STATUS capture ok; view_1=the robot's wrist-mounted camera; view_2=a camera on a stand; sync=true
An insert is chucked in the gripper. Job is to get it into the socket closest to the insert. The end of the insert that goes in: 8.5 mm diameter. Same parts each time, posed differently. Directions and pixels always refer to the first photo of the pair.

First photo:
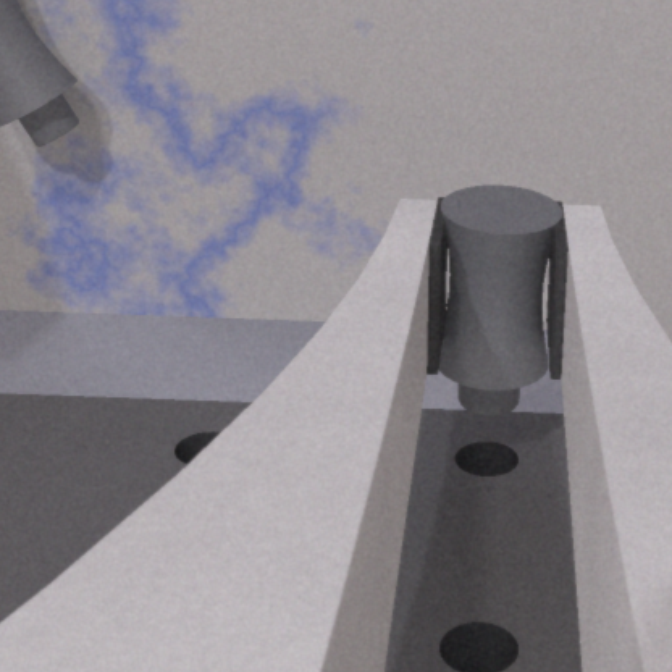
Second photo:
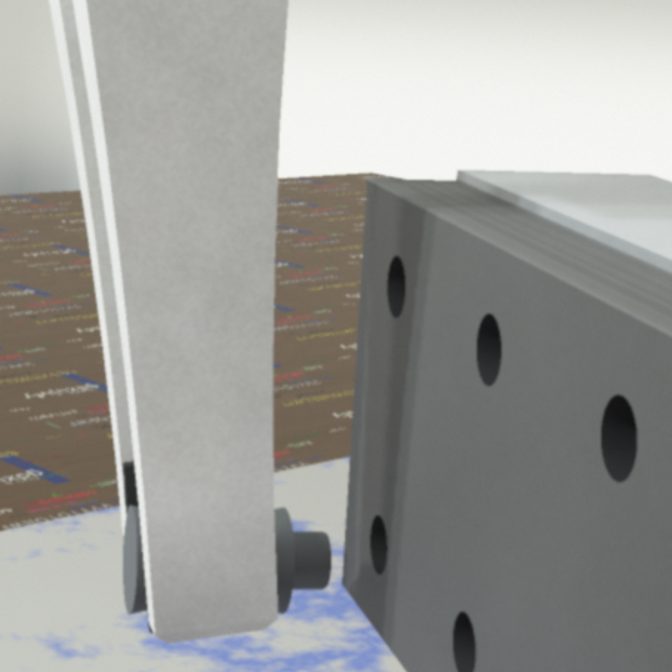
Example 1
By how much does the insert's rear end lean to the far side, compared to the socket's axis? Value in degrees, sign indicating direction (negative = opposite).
-2
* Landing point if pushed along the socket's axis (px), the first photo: x=486, y=450

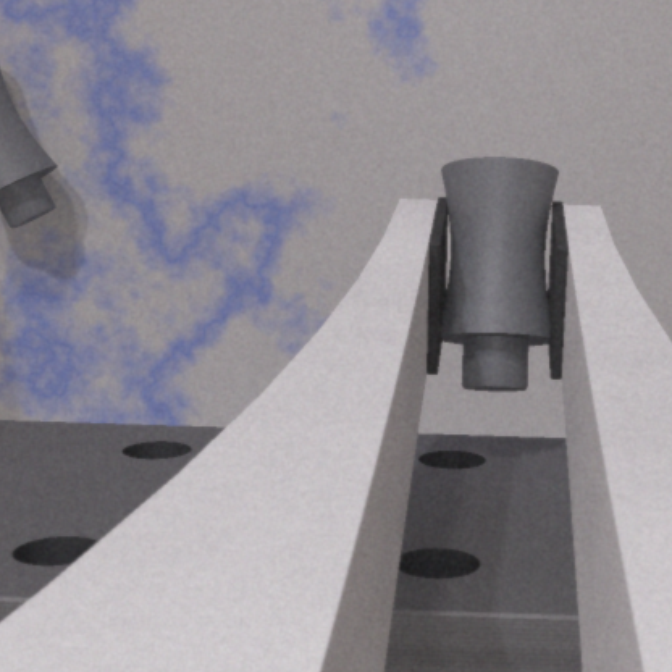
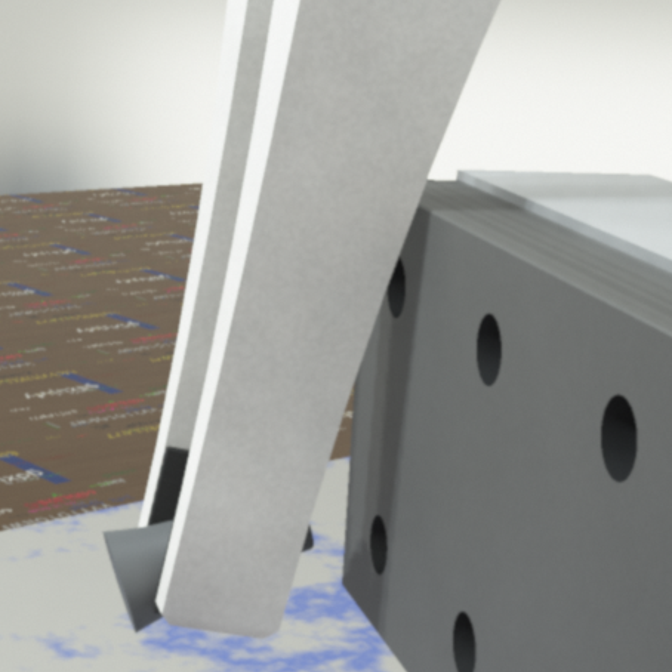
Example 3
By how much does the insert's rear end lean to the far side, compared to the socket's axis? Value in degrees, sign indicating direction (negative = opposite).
17
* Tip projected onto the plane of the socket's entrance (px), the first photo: x=492, y=465

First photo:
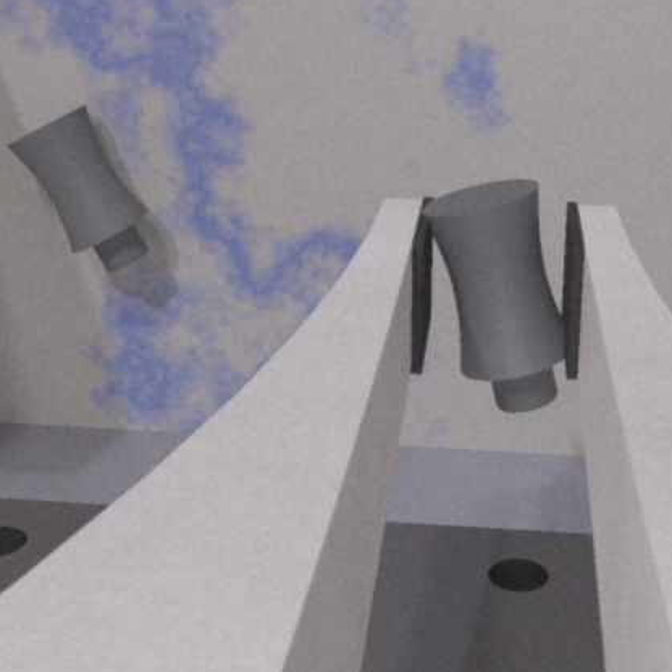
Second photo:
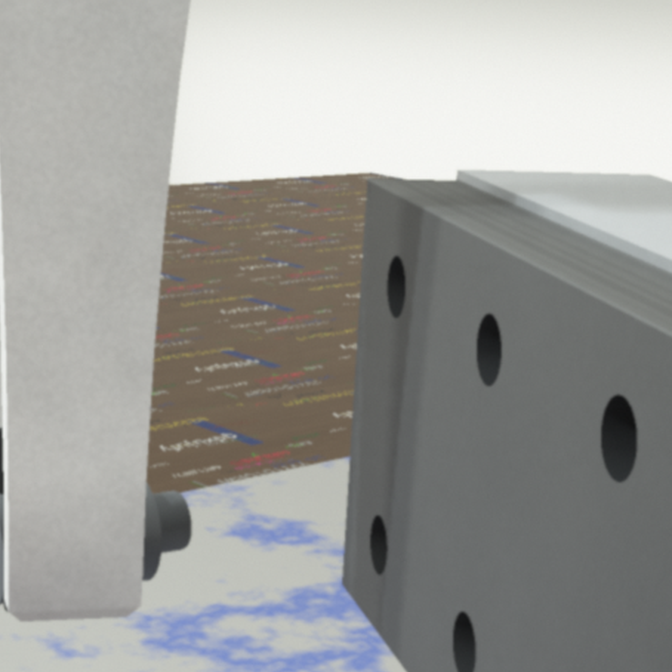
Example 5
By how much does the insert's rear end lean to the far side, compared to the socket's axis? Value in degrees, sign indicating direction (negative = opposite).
2
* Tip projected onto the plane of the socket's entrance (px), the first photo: x=519, y=592

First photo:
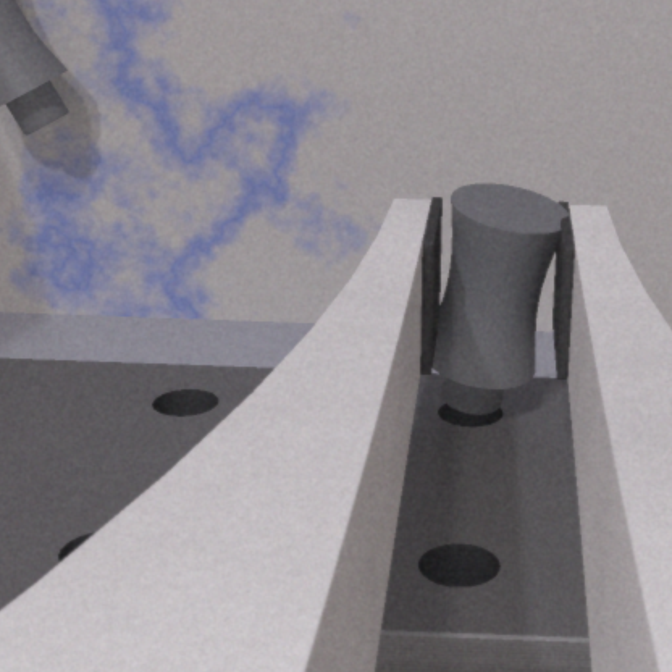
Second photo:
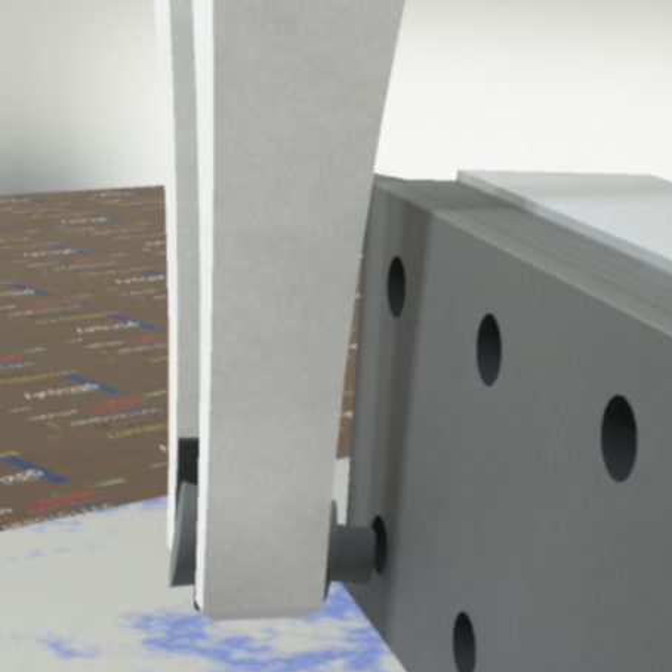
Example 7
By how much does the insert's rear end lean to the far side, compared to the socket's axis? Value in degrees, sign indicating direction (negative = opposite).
-6
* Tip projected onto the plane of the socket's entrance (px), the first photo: x=470, y=407
